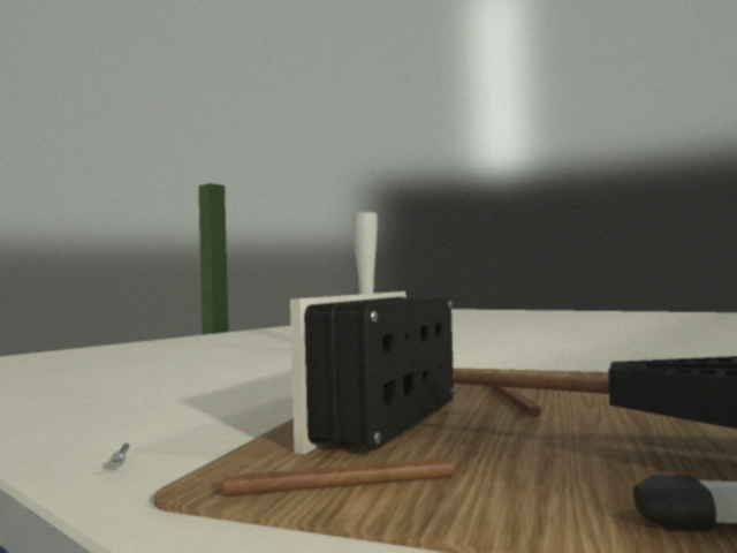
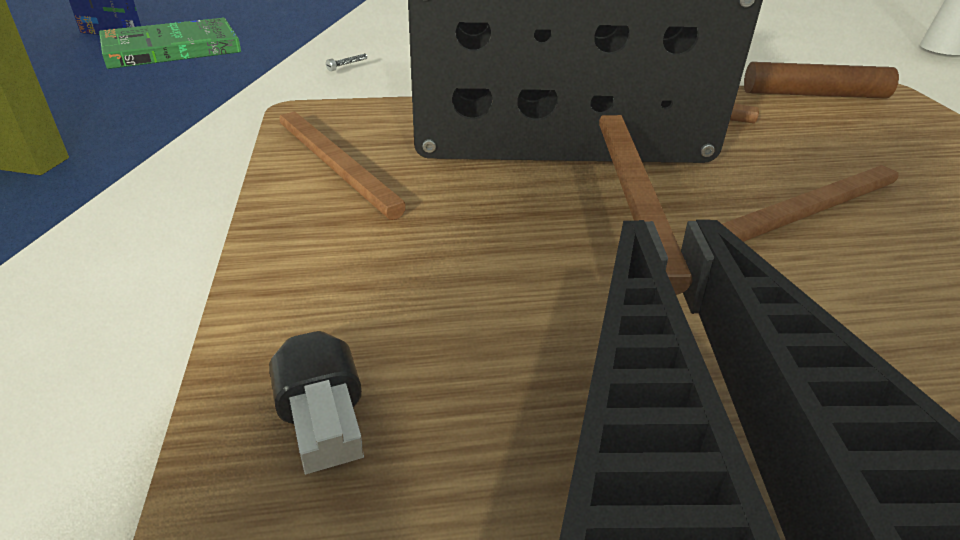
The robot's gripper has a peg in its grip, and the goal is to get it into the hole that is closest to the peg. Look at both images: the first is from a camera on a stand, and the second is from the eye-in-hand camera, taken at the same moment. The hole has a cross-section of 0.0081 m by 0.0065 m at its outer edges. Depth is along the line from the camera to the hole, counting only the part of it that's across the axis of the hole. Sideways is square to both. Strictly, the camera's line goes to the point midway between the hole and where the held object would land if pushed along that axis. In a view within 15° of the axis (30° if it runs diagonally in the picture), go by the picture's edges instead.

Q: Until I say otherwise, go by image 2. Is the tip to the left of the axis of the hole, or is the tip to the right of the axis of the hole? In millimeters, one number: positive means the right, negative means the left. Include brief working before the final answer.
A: Tip at (610, 121), hole at (602, 102)
Gap along the axis ≈ 15.8 mm
Pushed straight in, it lands at (602, 101)
Its miss has a component of 0.5 px to the right
Scale that way ≈ 3.03 px/mm
Offset = 0.5 / 3.03 = 0.2 mm
Final answer: 0.2
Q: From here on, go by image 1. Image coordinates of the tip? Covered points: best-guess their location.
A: (454, 376)
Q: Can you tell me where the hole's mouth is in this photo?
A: (425, 374)
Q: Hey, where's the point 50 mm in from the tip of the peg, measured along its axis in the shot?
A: (556, 382)
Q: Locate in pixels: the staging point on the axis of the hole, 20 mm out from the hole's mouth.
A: (462, 377)
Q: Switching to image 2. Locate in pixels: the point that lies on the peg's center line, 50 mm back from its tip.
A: (642, 201)
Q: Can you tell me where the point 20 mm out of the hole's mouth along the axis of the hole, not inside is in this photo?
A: (612, 127)
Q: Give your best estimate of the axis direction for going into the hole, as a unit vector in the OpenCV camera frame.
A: [-0.01, -0.60, 0.80]
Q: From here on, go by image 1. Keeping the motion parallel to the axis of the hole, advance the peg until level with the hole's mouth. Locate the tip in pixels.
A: (425, 374)
